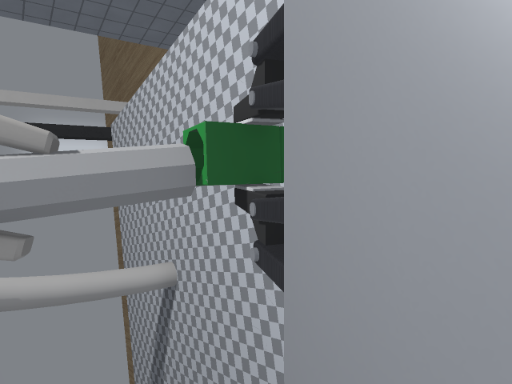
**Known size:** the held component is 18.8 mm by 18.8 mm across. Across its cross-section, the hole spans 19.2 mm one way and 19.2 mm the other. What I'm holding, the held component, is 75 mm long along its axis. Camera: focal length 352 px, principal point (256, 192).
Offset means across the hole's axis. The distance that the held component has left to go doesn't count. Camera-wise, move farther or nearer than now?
Nearer

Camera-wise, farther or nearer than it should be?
Farther

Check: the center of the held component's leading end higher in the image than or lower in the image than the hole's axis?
lower

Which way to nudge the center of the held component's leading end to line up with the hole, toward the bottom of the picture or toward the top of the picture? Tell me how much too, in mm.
5.1 mm up

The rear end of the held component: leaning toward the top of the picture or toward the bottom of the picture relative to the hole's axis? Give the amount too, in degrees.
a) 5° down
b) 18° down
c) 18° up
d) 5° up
a

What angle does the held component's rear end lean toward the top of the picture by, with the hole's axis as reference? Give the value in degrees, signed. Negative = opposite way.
-5

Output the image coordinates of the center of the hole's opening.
(193, 156)

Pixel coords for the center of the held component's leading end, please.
(186, 169)

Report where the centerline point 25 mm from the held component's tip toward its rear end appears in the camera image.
(116, 176)

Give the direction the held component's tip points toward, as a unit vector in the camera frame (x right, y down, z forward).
[0.85, -0.13, 0.50]

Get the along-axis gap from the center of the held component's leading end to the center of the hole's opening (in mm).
2.0

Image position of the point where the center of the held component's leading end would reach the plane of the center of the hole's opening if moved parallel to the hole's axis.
(191, 169)

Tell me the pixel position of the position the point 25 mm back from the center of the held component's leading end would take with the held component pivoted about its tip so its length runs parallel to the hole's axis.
(115, 170)

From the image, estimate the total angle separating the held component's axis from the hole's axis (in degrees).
5
